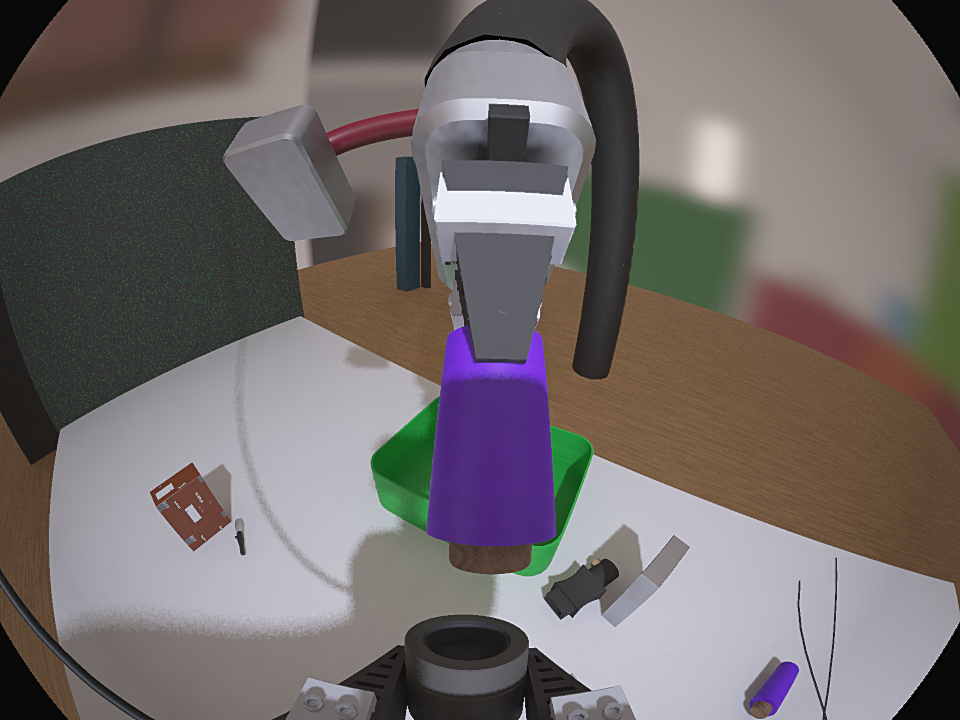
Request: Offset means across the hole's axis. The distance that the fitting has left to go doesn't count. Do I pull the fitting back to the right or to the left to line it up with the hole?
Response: left
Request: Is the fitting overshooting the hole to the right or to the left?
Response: right
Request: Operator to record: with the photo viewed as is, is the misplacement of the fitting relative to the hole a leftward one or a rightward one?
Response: Rightward
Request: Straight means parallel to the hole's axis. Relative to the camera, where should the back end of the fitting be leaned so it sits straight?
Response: Toward the camera
